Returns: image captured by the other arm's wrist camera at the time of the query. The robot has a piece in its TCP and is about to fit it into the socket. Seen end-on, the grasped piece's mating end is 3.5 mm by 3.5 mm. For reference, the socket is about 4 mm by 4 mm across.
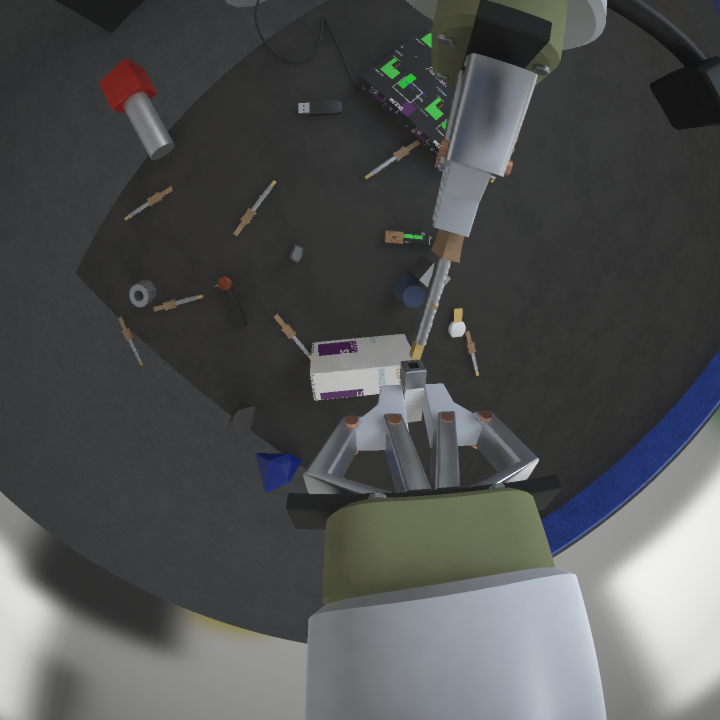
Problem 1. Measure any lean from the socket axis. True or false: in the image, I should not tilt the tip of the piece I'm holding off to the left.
True
